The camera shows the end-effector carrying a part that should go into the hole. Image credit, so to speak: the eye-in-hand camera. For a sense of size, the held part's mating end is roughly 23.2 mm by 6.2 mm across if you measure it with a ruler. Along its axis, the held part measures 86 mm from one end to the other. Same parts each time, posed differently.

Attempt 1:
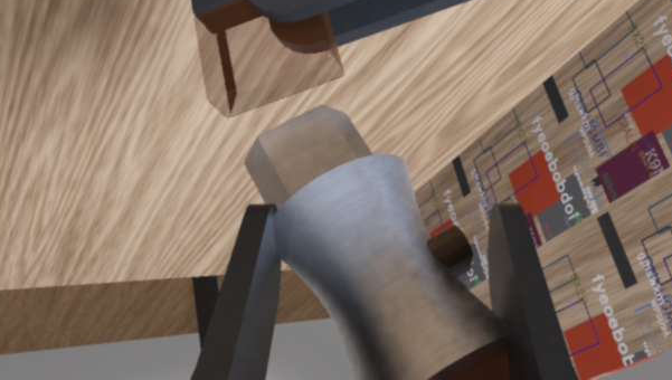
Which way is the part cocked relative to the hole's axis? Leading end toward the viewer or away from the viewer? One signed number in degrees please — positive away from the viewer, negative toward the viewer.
5

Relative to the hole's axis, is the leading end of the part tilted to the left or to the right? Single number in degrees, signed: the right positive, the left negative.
-15

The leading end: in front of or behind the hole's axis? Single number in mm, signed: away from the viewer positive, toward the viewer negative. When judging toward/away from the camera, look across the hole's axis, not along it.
3.0

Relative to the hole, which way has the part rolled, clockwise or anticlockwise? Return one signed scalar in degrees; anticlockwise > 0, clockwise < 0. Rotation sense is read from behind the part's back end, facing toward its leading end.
-14

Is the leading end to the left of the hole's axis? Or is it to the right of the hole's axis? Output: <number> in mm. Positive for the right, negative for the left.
1.2

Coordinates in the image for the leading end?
(292,127)

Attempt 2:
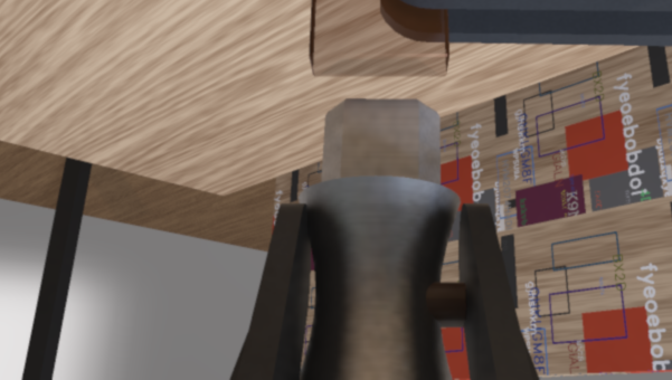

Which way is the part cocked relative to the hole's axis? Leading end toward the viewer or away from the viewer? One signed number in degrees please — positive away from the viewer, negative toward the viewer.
2

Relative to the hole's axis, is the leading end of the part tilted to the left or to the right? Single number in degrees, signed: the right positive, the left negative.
1

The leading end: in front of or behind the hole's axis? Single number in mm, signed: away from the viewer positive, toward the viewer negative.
5.8

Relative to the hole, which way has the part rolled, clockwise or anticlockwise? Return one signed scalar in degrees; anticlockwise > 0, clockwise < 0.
2

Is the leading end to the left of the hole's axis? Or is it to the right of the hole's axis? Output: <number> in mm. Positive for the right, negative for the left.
0.5

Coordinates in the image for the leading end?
(381,105)

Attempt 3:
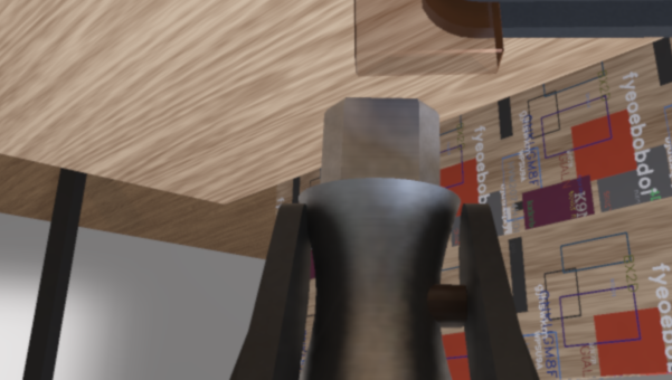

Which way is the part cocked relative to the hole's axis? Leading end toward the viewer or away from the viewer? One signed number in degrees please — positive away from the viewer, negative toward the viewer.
0

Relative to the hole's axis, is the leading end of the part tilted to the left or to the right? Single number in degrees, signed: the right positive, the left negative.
2

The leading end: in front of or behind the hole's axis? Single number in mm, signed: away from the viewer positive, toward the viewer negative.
12.6

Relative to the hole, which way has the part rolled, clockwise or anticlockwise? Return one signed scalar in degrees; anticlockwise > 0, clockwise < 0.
0

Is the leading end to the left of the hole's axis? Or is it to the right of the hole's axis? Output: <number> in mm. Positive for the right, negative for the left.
-9.1

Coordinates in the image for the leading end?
(381,103)

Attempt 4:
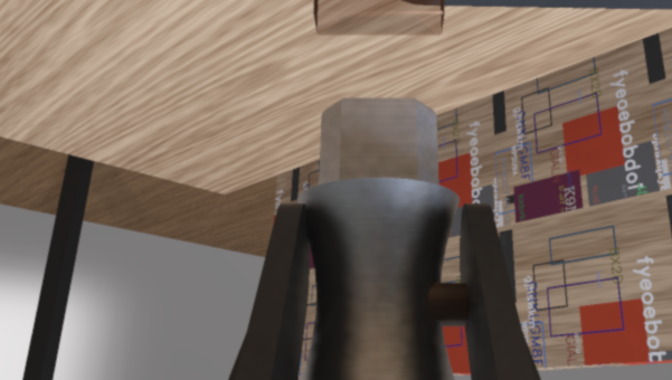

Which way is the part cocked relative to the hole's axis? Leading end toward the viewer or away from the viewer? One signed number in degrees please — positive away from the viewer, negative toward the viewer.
0

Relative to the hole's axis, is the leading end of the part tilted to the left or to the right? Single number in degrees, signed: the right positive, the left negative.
0

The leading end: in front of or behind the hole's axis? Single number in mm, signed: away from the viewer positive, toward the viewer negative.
0.0

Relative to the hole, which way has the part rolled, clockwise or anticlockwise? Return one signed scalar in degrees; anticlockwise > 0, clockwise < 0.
0

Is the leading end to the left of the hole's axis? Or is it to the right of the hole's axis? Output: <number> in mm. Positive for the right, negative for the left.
0.0

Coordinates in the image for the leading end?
(378,104)

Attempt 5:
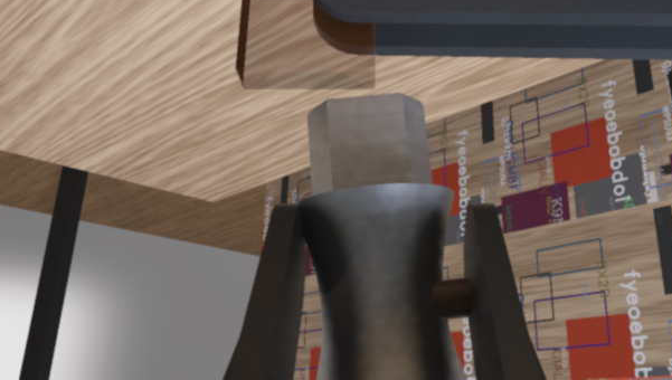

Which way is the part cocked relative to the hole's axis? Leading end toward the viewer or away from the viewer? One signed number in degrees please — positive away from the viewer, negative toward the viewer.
-5

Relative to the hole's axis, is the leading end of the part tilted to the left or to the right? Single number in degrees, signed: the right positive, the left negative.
-6

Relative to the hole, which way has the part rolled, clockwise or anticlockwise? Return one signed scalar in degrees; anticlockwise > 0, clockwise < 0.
0

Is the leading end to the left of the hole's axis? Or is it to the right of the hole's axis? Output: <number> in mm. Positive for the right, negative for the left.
11.4

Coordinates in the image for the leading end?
(364,100)

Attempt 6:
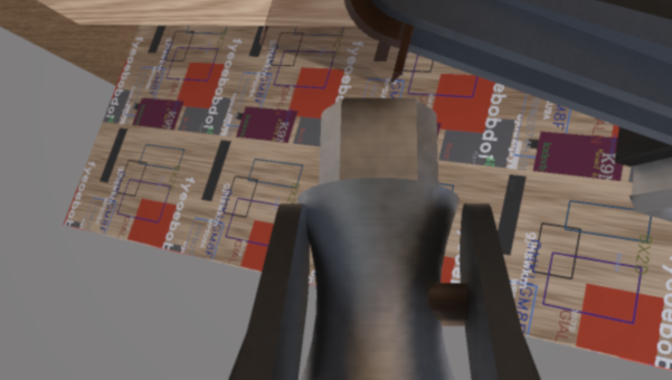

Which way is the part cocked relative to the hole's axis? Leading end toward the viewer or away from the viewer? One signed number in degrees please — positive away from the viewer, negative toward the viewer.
9

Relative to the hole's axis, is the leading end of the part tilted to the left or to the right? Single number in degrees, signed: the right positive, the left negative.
-12

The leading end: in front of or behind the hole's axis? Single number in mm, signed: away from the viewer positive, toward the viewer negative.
7.4

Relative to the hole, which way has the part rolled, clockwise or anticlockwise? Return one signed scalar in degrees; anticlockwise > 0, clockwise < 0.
17

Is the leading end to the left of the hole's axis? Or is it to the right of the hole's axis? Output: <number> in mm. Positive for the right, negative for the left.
11.3

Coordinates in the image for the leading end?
(378,104)

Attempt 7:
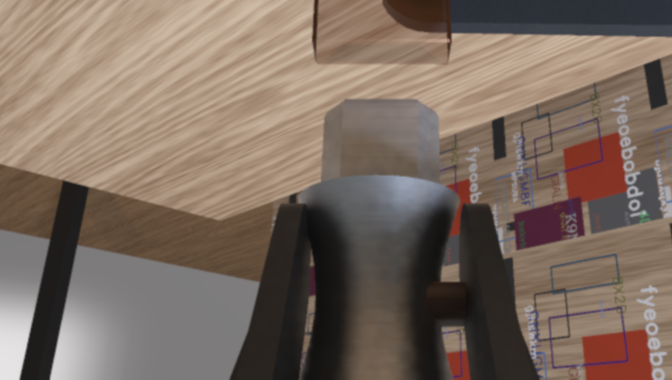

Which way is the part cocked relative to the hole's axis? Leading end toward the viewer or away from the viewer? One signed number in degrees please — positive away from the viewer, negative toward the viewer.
0

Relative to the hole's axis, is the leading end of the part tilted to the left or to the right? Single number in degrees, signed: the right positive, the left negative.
1

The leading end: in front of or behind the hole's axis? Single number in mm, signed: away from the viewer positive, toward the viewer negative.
6.6

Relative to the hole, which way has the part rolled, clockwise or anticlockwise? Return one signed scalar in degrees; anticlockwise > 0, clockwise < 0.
2

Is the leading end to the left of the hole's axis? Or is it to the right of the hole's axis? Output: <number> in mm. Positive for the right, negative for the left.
-0.2

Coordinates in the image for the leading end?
(380,105)

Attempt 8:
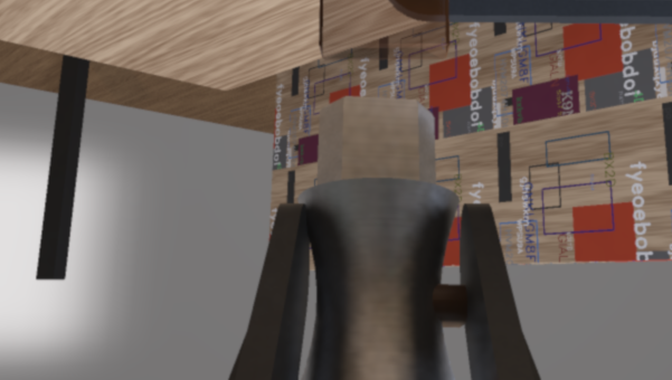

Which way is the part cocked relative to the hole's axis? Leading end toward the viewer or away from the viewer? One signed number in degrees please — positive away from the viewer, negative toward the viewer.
10

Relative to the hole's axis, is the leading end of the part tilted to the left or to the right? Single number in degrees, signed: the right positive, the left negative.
0

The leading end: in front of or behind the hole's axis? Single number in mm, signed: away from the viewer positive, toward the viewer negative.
-5.2

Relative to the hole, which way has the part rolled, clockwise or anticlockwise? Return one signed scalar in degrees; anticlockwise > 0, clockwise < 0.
-7

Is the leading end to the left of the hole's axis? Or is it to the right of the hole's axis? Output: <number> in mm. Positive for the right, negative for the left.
-1.1

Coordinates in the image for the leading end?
(379,104)
